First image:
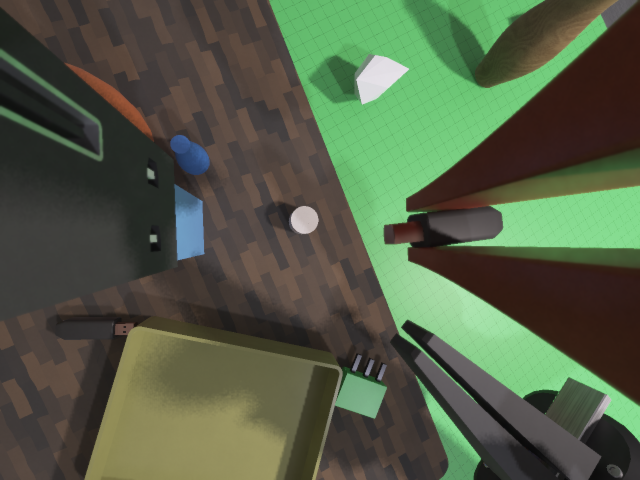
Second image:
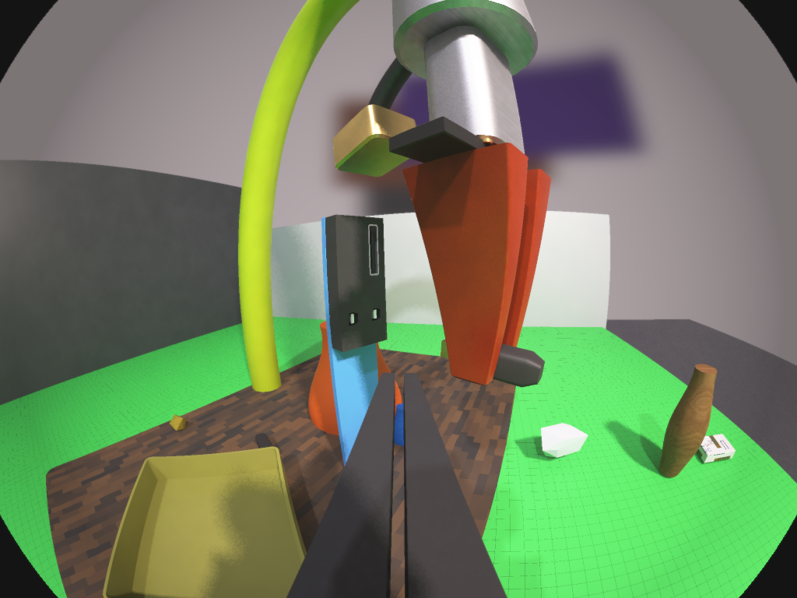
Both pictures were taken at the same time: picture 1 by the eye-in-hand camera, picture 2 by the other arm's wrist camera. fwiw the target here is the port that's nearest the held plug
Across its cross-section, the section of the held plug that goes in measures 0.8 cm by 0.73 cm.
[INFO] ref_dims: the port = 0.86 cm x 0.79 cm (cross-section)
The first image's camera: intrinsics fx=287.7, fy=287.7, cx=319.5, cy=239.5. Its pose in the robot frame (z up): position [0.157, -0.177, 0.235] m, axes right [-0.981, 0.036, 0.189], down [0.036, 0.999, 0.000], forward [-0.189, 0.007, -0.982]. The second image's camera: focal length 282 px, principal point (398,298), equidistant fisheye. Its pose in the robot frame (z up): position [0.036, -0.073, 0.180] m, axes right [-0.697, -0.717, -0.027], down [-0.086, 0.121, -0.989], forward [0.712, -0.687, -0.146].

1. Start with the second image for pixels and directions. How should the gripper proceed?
Tilt the held plug's rear end 2 deg toward the top of the picture and 6 deg toward the viewer, pivoting on its leading end. Move the held plug 3 mm toward the top of the picture. Then guide it straight in.
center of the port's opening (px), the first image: (155,238)
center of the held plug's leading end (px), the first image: (388,234)
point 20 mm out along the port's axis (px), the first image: (224,236)
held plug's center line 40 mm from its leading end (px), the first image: (478,223)
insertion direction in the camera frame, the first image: [-0.98, 0.04, -0.19]
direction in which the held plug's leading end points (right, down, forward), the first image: [-0.96, 0.11, -0.26]
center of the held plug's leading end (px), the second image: (444,346)
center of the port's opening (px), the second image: (353,318)
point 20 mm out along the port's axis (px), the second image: (371,323)
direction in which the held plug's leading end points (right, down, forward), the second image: [-0.75, -0.15, 0.64]
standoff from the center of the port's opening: 77 mm
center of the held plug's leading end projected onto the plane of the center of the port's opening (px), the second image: (352,323)
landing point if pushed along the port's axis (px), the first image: (159,242)
